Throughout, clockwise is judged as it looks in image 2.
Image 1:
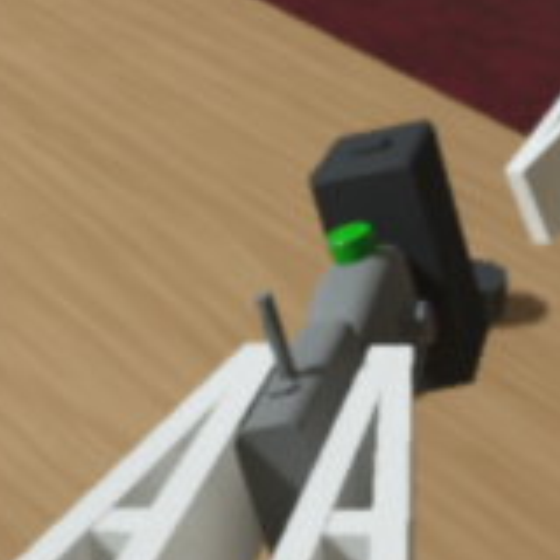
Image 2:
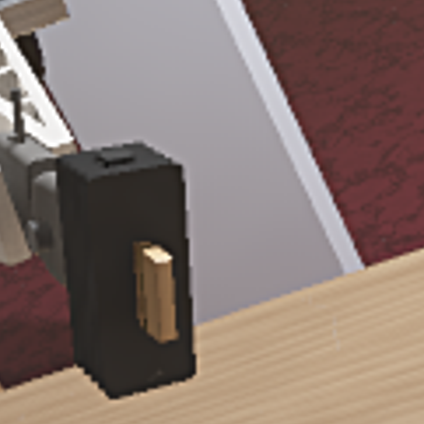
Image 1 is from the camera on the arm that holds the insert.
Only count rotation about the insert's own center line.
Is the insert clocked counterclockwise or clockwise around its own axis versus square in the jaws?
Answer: clockwise

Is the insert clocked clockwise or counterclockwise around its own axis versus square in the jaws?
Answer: clockwise
